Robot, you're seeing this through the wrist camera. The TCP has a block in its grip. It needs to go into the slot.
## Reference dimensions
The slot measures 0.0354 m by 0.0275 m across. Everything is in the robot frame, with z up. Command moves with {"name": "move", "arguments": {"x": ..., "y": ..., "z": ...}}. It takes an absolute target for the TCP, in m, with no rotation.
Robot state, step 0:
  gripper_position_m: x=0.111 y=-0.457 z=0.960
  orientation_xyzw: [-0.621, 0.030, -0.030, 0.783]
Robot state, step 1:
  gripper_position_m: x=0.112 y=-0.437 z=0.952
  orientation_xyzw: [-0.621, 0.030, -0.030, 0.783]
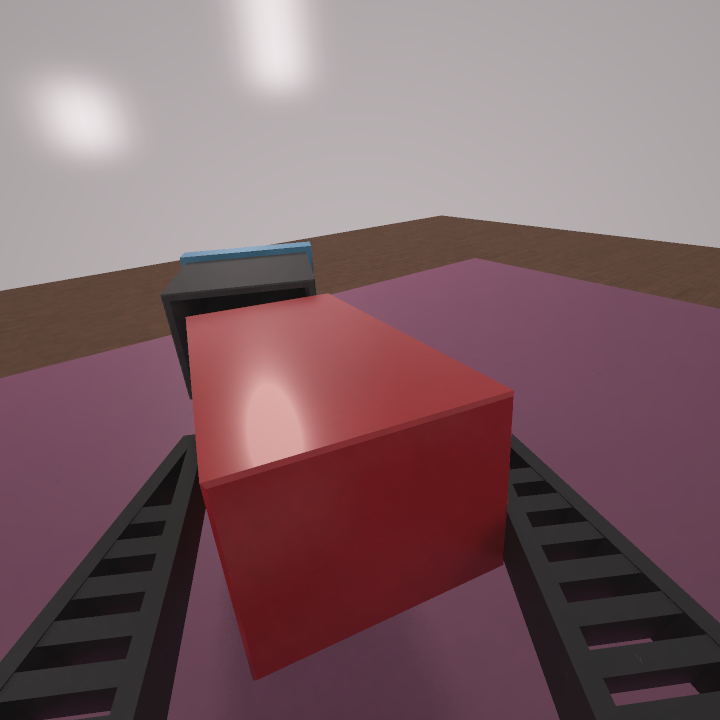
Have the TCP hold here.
{"name": "move", "arguments": {"x": 0.112, "y": -0.437, "z": 0.952}}
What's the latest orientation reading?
[-0.621, 0.030, -0.030, 0.783]
